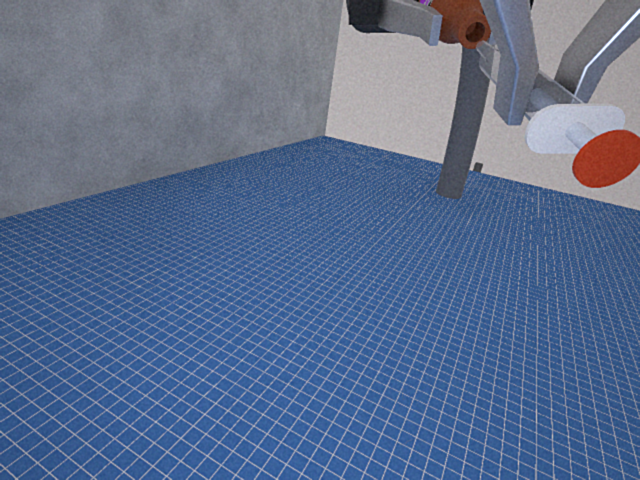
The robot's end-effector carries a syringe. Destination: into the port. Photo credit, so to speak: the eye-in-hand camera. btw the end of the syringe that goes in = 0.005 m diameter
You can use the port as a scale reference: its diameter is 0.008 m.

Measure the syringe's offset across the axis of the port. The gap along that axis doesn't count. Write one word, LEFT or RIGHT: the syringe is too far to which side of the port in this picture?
LEFT
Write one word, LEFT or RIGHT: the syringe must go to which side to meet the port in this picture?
RIGHT
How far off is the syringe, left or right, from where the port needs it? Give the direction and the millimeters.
2.7 mm left
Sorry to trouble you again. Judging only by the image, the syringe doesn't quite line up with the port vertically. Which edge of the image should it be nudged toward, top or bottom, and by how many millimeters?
Top, 0.8 mm
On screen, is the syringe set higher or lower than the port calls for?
lower
